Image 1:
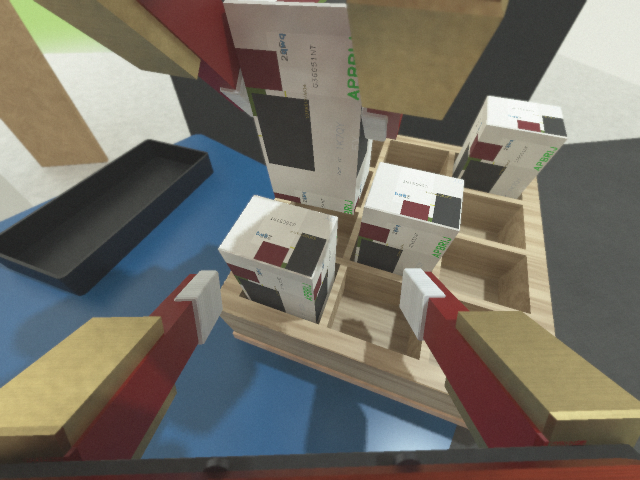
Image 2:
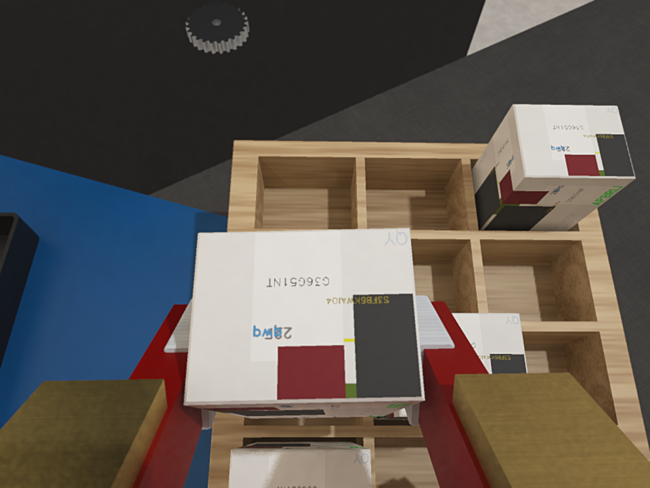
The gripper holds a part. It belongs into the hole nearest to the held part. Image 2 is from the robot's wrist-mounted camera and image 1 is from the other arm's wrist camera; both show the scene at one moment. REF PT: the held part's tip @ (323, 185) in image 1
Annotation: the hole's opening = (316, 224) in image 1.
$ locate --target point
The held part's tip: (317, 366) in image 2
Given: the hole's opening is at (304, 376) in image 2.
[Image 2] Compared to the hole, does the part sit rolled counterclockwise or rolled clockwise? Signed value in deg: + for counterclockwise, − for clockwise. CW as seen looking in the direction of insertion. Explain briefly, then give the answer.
Across its leading end, its midline runs from (257, 367) to (378, 365)
Matched to the hole, that would run from (257, 366) to (378, 366)
So it's rolled about 1° counterclockwise
Answer: +1
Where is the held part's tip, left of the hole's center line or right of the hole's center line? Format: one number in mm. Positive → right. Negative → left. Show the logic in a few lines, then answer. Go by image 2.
Leading end at (317, 366), hole at (304, 376)
Gap along the axis ≈ 40.2 mm
Pushed straight in, it lands at (316, 377)
Its miss has a component of 12.4 px right
Scale that way ≈ 2.27 px/mm
Offset = 12.4 / 2.27 = 5.5 mm
Answer: +5.5
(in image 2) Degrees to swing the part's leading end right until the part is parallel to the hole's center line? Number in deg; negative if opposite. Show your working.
Leading end at (317, 366)
50 mm back along its center line: (311, 342)
If it were straight, that would be at (319, 344)
The difference has a component of 8.4 px left
At about 3.73 px/mm, that's 8.4 / 3.73 = 2.3 mm
Its back end leans asin(2.3 / 50) = 3° that way, so its leading end points right
Answer: -3
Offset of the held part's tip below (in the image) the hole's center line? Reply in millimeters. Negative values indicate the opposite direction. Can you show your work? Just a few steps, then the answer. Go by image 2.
Leading end at (317, 366), hole at (304, 376)
Gap along the axis ≈ 40.2 mm
Pushed straight in, it lands at (316, 377)
Its miss has a component of 0.6 px down in the image
Scale that way ≈ 2.34 px/mm
Offset = 0.6 / 2.34 = 0.3 mm
Answer: +0.3
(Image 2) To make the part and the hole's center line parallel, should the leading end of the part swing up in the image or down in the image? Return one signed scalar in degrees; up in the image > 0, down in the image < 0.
+1
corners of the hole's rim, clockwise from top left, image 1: (294, 195), (359, 212), (342, 258), (271, 237)
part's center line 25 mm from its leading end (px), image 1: (321, 147)
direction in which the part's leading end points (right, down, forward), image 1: [0.05, 0.58, 0.81]
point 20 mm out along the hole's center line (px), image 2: (303, 371)
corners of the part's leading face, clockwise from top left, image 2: (258, 321), (375, 319), (381, 414), (255, 417)
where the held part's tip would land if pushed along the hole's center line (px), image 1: (323, 226)
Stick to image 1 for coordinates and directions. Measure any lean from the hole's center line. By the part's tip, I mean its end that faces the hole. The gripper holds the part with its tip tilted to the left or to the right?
The tip is tilted to the right.
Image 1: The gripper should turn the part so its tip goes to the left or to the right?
So the tip goes to the left.
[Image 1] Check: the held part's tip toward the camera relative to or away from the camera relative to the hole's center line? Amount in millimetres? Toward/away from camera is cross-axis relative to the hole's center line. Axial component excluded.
2.2 mm toward
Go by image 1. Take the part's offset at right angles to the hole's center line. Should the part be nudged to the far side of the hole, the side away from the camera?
Yes
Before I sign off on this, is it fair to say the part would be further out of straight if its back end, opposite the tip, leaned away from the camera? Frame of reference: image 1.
Yes
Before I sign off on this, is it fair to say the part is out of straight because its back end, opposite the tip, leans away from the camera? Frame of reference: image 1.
Yes
